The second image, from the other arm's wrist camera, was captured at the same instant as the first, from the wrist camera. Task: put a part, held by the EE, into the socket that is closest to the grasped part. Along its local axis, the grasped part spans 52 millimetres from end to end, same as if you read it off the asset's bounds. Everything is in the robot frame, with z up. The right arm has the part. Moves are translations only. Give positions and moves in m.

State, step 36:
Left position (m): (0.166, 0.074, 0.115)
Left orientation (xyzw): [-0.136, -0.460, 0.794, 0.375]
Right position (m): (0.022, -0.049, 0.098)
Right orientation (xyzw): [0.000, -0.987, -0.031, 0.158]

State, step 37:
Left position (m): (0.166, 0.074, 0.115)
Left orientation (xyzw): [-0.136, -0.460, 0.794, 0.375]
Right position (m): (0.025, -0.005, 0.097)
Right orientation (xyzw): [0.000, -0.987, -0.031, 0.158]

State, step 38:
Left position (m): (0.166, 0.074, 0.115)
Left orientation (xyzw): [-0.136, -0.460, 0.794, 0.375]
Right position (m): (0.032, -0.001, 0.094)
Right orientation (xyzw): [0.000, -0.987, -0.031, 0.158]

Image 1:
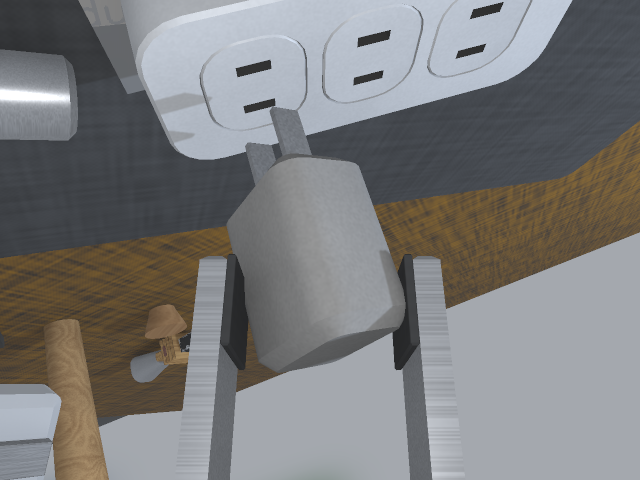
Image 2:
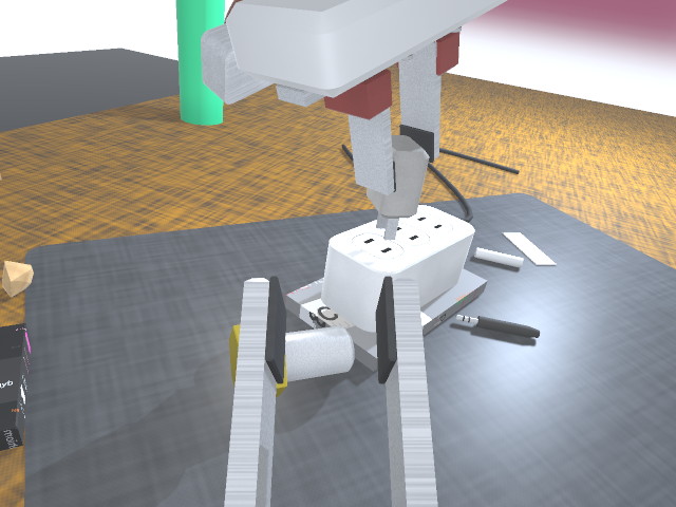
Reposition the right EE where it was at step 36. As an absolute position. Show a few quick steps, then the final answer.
Now at (0.032, -0.001, 0.094)
Move by (-0.010, -0.048, 0.004)
x: 0.032 - 0.010 = 0.022
y: -0.001 - 0.048 = -0.049
z: 0.094 + 0.004 = 0.098
=> (0.022, -0.049, 0.098)
